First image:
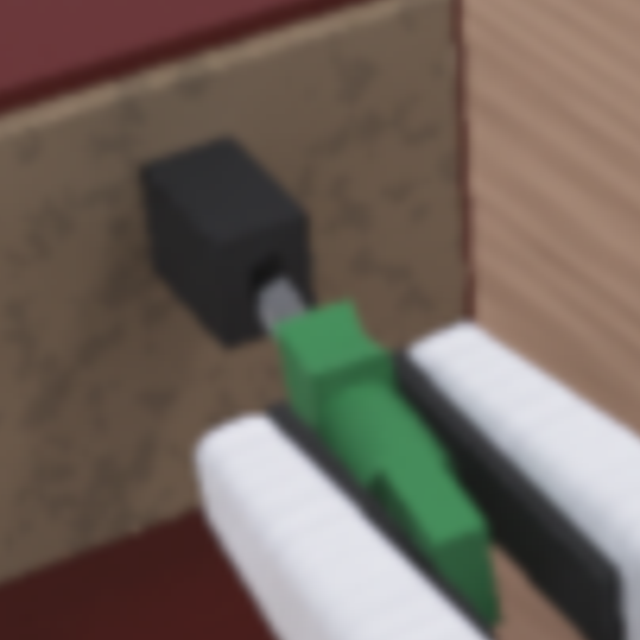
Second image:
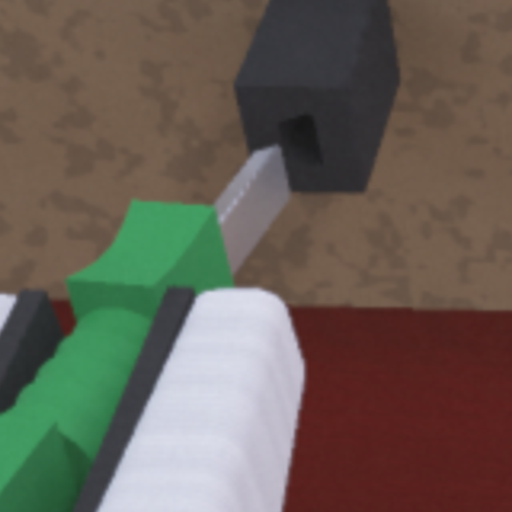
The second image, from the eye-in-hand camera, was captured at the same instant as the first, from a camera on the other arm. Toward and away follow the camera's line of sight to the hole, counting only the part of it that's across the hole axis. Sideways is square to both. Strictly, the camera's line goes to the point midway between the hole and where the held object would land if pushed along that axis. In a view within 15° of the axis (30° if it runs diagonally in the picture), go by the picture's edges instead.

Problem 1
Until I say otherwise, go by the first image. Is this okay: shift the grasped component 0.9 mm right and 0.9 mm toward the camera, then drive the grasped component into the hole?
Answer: Not yet. That move goes the wrong way. Tilt the grasped component's back end 4° right and 11° away from the camera, pivoting on its leading end. Twist it 4° clockwise, as seen from its back end. Move the grasped component 0.9 mm right and 0.9 mm away from the camera. Then slide it straight in.
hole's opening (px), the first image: (267, 282)
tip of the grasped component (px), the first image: (275, 306)
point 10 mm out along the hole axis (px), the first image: (318, 336)
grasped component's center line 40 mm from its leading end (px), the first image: (428, 524)
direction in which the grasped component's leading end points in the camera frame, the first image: [-0.36, -0.44, 0.82]
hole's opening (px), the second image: (299, 140)
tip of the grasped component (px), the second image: (271, 170)
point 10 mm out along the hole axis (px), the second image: (270, 221)
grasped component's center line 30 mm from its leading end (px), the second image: (89, 410)
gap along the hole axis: 4.2 mm
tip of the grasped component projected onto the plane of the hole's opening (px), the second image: (284, 137)
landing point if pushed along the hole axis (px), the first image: (254, 284)
